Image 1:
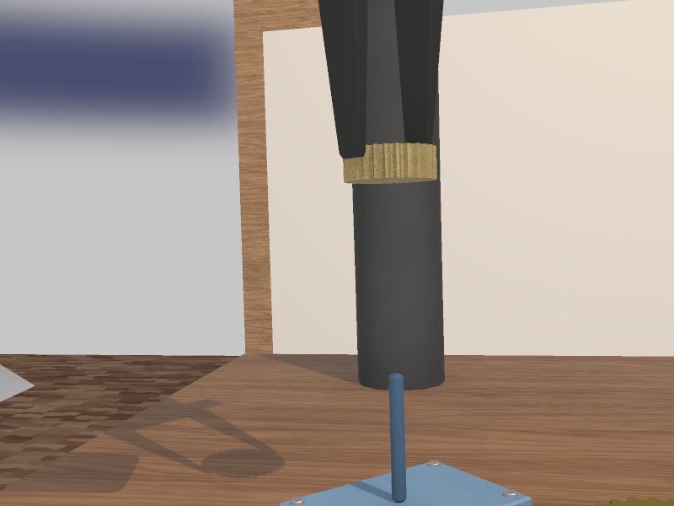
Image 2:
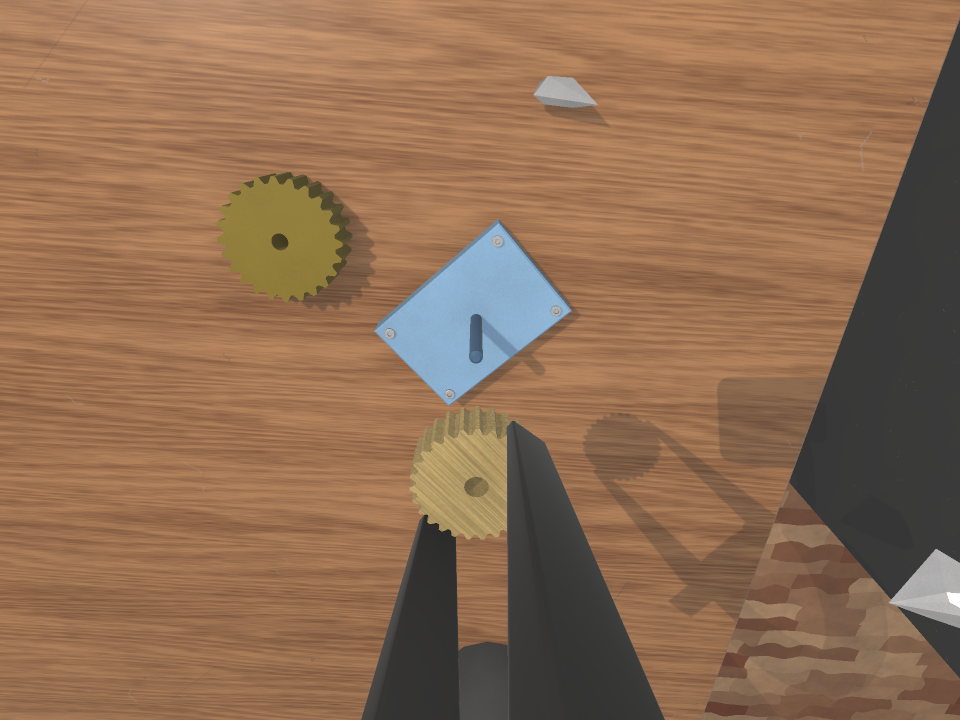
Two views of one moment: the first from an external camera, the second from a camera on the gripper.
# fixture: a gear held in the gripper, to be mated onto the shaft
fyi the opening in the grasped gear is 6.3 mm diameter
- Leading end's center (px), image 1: (390, 180)
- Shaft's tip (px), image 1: (395, 373)
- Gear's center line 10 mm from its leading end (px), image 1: (389, 153)
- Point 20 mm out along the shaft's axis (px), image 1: (394, 320)
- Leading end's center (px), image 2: (476, 460)
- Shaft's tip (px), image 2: (476, 358)
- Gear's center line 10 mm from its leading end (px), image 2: (476, 482)
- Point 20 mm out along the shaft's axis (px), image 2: (475, 380)
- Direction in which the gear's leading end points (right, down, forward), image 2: [0.00, -0.41, 0.91]
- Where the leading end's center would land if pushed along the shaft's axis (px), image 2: (476, 358)
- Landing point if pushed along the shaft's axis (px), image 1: (395, 374)
